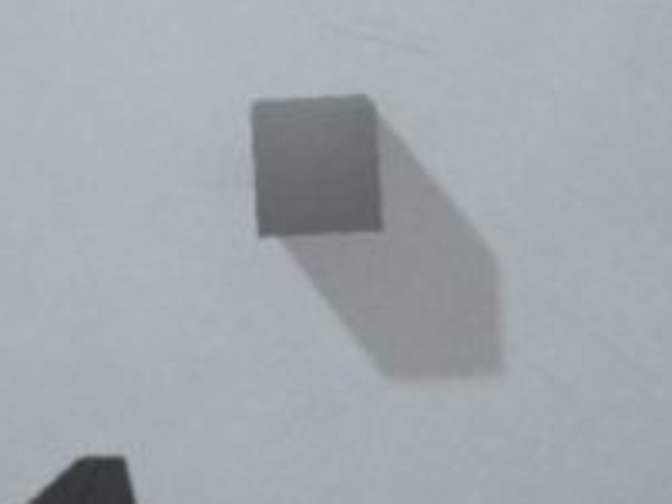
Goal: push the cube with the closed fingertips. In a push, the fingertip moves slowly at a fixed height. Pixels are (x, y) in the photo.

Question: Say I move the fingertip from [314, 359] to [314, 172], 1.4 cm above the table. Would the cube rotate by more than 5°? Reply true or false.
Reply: false
